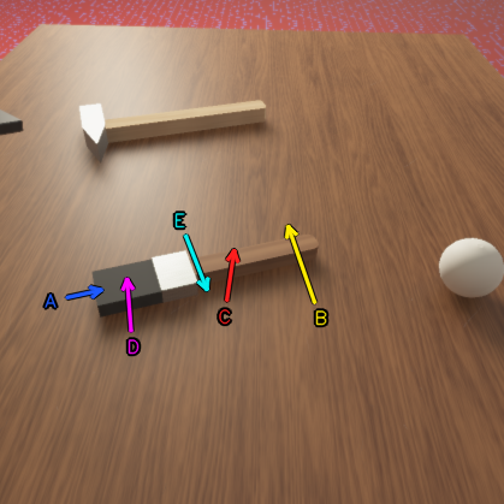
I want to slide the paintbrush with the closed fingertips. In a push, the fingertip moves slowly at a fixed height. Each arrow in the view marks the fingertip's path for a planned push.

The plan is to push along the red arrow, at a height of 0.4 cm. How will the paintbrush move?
It slides, and turns counterclockwise by about 25° (seen from above).
